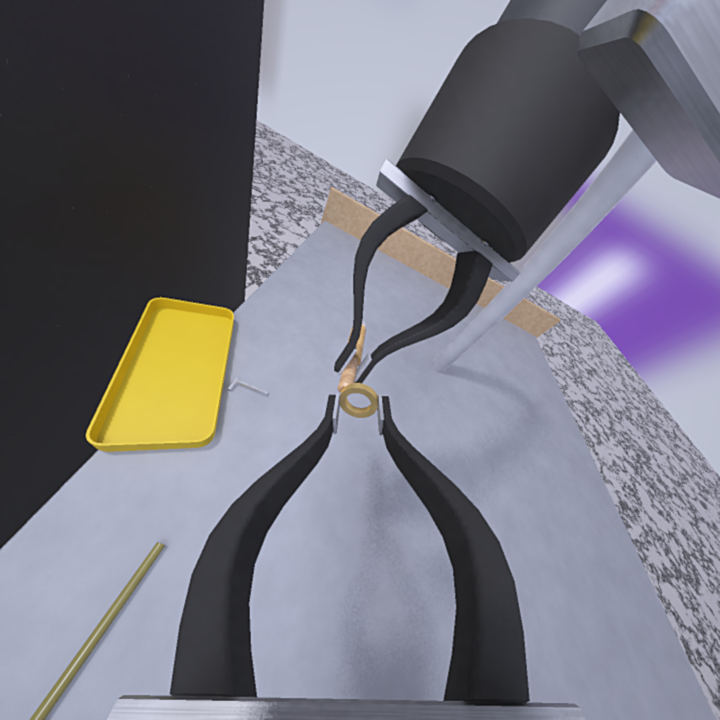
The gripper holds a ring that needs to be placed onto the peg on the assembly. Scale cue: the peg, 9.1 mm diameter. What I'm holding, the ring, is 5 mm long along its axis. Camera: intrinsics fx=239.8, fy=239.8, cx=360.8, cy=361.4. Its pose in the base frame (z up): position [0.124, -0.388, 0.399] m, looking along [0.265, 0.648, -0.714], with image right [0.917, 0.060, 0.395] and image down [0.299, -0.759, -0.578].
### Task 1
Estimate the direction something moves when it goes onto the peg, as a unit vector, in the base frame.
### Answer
[0.15, 0.95, -0.27]
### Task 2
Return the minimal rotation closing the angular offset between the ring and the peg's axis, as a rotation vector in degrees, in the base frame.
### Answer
[-3, 2, 5]
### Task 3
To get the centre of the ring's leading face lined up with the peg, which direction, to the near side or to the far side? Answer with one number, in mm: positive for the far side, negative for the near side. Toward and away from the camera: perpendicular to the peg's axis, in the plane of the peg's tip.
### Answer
-1
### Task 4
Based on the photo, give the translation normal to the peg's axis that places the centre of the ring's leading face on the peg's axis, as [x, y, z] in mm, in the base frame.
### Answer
[-8.6, 0.8, -2.0]
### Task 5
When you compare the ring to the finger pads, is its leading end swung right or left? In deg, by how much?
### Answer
Can't tell exactly from this view: somewhere between 11 degrees left and 18 degrees right. A closer look or another angle would help.
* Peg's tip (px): (345, 390)
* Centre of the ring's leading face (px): (359, 398)
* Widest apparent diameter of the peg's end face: 11 px
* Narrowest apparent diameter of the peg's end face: 8 px
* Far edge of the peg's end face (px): (344, 394)
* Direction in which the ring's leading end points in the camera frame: [0.18, -0.52, 0.83]
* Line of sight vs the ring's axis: 42 degrees
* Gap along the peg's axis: 4 mm
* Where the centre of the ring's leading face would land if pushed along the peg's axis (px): (360, 394)
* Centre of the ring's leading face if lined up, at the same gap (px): (344, 394)
